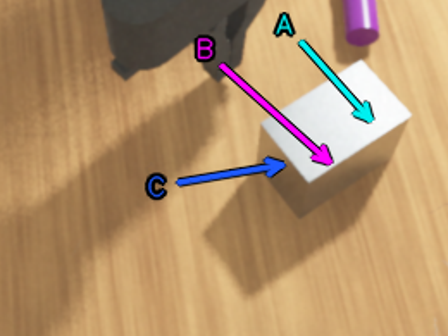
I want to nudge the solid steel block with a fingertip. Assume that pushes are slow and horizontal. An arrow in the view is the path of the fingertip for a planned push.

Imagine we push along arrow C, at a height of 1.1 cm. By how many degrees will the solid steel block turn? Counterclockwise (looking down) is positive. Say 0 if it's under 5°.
0
